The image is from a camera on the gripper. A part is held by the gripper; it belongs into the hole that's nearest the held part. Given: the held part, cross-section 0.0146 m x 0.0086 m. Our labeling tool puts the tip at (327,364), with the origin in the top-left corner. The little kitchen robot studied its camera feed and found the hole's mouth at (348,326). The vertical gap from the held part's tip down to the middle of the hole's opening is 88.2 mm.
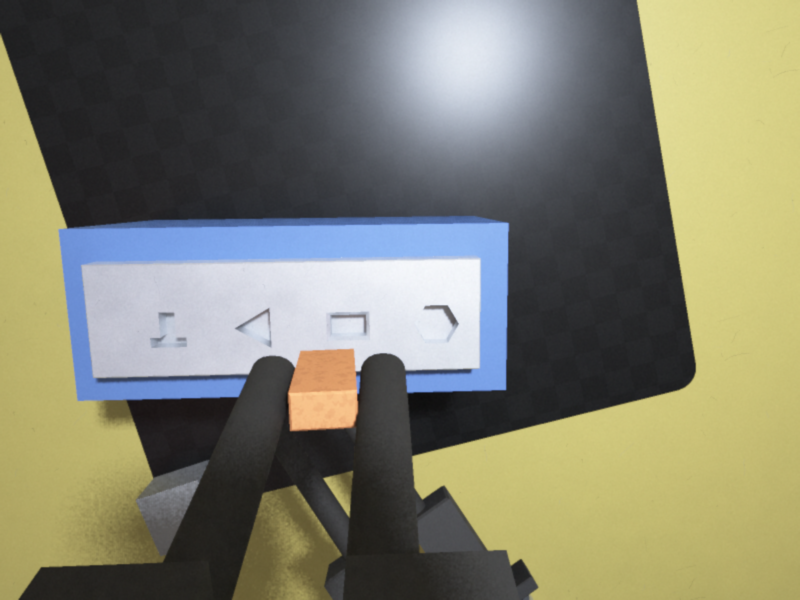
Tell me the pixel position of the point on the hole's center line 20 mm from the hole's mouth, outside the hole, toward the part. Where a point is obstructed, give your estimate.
(344,337)

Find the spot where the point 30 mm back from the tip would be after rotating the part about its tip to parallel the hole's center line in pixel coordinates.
(315,401)

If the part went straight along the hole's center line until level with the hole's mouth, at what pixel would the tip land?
(348,306)

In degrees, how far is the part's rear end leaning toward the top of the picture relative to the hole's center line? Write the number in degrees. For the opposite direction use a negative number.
0.0

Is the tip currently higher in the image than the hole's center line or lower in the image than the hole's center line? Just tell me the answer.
Higher

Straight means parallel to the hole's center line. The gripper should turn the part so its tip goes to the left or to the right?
So the tip goes to the right.

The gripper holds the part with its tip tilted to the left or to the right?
The tip is tilted to the left.

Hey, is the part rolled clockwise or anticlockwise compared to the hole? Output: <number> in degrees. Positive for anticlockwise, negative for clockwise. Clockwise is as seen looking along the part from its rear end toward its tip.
0.0
